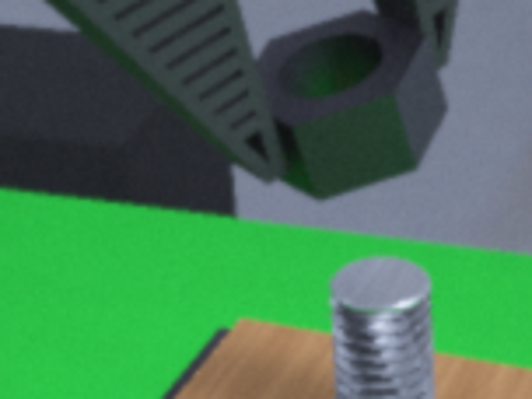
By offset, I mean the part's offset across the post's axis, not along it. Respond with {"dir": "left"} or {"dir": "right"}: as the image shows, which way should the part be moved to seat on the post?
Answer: {"dir": "right"}

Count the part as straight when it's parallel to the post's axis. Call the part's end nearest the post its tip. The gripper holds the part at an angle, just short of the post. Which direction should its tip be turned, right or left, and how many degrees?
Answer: Left, 13 degrees

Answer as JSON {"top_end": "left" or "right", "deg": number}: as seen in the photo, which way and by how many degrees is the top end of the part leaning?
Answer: {"top_end": "left", "deg": 13}

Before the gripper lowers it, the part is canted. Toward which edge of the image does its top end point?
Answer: Left

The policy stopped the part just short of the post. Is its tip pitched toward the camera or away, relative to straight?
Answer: Its tip is pitched away from the camera.

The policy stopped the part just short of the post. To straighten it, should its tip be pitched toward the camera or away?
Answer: Its tip should be pitched toward the camera.

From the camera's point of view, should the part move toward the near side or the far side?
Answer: Toward the near side.

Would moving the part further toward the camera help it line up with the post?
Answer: Yes

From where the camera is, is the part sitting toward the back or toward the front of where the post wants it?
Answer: back
